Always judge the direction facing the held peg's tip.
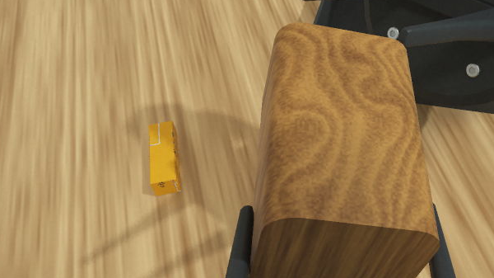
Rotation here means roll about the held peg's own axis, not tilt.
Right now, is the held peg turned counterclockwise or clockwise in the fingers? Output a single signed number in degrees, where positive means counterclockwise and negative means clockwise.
15
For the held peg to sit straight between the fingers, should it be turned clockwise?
yes
